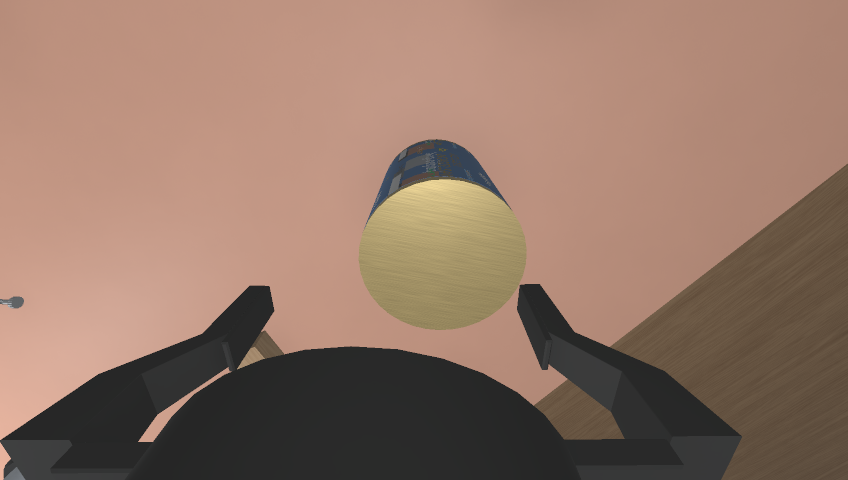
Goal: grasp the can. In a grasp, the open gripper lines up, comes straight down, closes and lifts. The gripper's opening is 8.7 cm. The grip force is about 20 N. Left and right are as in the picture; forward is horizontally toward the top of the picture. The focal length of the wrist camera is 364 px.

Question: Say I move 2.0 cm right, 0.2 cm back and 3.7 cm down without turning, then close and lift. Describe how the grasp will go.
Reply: It's held firmly, and lifts cleanly.
